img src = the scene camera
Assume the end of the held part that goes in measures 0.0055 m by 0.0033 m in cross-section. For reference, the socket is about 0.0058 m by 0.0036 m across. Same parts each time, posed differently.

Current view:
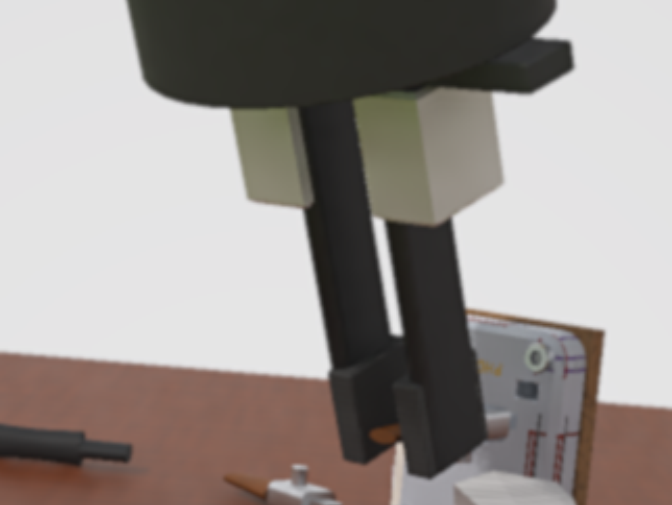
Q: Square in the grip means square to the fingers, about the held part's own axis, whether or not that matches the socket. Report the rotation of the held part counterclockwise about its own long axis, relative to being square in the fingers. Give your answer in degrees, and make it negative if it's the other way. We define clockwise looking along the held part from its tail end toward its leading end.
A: 0

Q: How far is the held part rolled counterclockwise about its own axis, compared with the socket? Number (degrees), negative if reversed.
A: 0

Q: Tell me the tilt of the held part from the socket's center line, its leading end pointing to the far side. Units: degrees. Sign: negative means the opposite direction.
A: 0

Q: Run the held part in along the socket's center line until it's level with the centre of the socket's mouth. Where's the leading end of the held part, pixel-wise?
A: (523, 417)

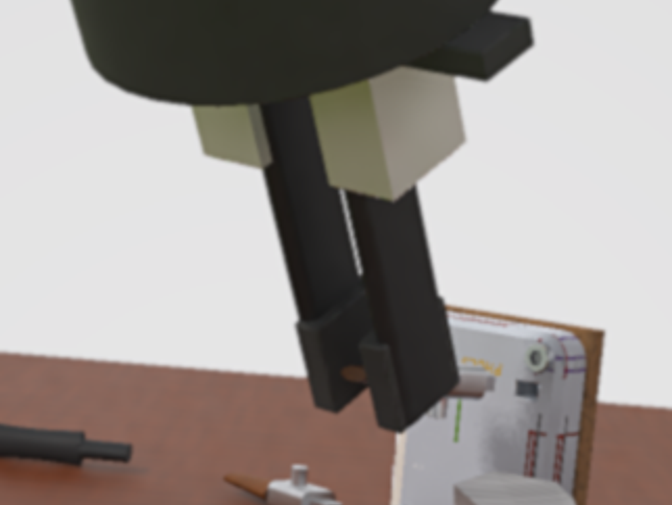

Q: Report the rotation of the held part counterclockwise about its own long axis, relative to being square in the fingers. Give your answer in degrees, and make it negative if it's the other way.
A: 6

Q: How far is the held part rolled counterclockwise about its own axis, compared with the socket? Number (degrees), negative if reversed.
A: 2

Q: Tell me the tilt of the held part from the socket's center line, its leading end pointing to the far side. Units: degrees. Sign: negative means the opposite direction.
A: 0

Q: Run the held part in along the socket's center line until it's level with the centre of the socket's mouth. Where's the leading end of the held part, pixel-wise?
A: (530, 379)

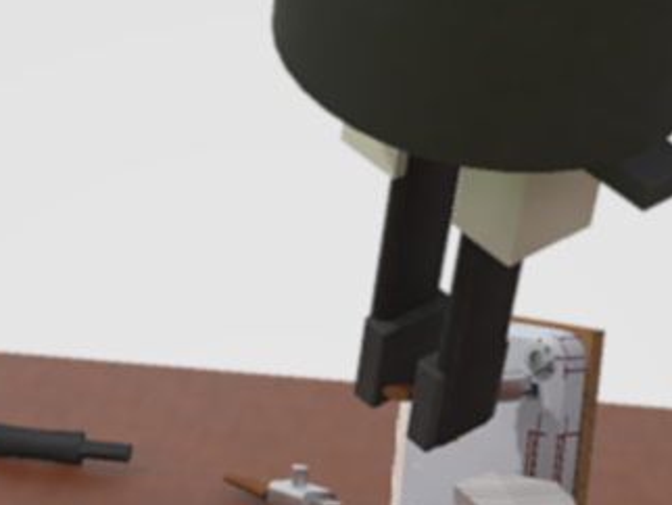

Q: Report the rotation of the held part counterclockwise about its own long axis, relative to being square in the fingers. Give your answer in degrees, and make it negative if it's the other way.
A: 21

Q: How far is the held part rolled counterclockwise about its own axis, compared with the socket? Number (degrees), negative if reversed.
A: -4

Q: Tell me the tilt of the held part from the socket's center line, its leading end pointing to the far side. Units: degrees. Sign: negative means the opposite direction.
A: 0

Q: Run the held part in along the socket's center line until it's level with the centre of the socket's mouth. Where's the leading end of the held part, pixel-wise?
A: (527, 379)

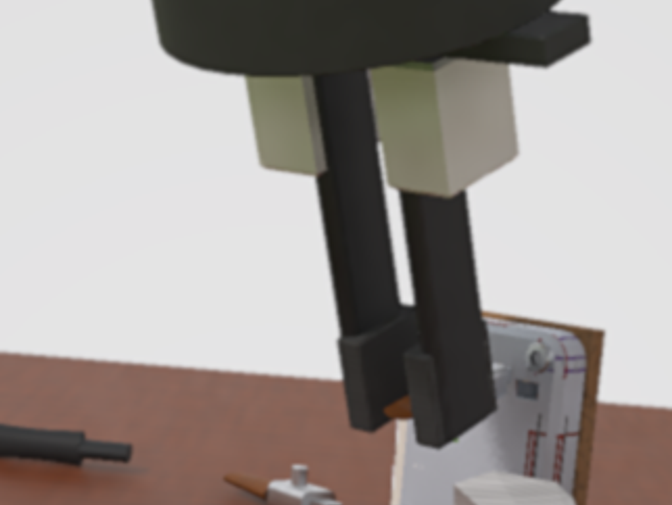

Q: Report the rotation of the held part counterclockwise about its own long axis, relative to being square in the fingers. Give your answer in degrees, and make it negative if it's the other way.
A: -1

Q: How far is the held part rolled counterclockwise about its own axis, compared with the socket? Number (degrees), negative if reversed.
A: -1

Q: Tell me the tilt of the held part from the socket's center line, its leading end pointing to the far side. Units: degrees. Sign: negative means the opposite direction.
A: 7

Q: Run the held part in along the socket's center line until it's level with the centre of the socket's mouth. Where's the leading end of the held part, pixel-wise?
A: (510, 372)
